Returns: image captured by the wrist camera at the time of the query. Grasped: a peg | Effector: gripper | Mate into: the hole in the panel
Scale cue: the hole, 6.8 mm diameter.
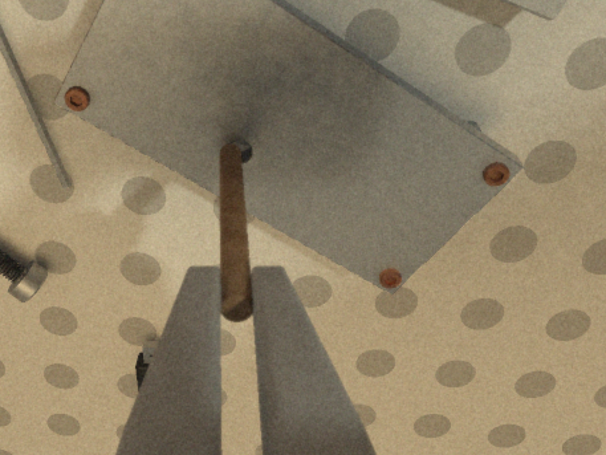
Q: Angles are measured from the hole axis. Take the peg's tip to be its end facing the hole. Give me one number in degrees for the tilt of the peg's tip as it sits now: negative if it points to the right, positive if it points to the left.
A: +4.2°
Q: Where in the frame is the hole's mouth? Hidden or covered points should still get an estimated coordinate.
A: (239, 152)
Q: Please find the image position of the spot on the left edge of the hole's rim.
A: (227, 150)
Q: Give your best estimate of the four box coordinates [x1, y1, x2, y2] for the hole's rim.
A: [227, 141, 251, 162]
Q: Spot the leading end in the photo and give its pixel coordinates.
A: (230, 153)
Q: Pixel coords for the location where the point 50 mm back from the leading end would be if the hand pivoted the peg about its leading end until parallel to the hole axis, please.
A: (215, 258)
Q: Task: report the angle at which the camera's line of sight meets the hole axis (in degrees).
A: 27.2°
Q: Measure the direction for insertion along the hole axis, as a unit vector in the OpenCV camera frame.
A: [0.08, -0.56, 0.83]
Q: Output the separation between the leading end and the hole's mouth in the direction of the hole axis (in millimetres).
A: 0.4 mm
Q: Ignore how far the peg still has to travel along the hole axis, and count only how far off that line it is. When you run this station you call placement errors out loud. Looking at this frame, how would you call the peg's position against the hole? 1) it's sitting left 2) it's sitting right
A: 1
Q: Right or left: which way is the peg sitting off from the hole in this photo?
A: left
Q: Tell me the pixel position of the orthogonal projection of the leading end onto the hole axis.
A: (239, 152)
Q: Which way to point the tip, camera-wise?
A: Toward the camera.
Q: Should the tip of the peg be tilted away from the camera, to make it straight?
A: No
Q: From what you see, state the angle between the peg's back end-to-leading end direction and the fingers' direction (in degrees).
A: 0.0°
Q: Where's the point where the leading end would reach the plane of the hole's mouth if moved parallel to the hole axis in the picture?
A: (230, 152)
